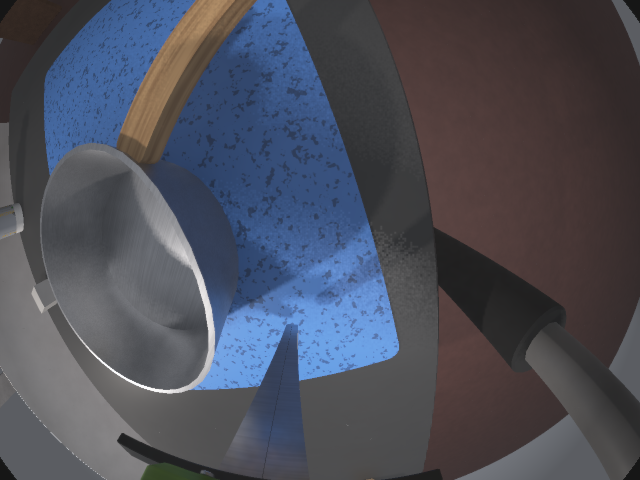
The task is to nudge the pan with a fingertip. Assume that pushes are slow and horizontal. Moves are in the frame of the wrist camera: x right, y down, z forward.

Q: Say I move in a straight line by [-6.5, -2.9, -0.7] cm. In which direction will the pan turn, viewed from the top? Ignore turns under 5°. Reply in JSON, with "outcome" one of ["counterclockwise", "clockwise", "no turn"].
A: {"outcome": "no turn"}

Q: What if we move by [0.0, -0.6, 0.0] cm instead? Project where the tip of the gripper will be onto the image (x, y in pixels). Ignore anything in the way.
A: [292, 320]

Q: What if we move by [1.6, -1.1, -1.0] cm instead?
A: [315, 317]
